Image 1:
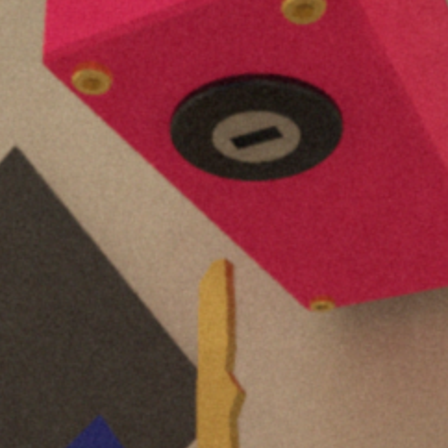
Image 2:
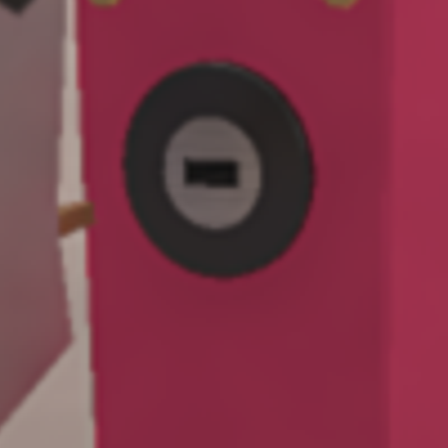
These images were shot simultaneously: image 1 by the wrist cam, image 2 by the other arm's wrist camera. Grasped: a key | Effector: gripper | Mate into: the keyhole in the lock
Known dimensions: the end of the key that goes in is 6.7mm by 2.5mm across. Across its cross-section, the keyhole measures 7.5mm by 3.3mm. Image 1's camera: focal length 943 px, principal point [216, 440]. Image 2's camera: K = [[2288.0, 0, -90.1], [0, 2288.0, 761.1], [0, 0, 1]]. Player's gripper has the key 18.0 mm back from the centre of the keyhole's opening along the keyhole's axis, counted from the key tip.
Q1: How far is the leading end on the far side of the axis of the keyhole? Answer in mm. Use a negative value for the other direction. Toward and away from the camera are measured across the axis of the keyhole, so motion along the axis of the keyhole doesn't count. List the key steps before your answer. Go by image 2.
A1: Image 2: leading end at [87, 212], keyhole at [211, 173]
Image 1: leading end at [223, 262], keyhole at [256, 137]
Let g be the gap along the axis, d the offset away from image 2's camera, and s the offset downward in image 2
s ≈ -1.0 mm
In image 2 it looks 14.4 mm out along the axis: 0.52 g + 0.85 d = 14.4
In image 1 it looks 17.0 mm out along the axis: 0.84 g + 0.39 d + 0.38 s = 17.0
Solving: g = 17.9 mm, d = 6.0 mm
Answer: 6.0
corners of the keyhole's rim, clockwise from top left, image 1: [228, 138], [275, 124], [284, 136], [238, 149]
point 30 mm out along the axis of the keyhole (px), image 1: [257, 331]
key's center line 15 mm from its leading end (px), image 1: [222, 361]
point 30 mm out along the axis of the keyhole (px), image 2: [72, 228]
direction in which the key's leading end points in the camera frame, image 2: [0.59, -0.38, 0.71]
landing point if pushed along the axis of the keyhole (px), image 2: [168, 180]
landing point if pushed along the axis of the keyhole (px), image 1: [223, 151]
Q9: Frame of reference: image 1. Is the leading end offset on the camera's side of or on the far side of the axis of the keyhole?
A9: far side
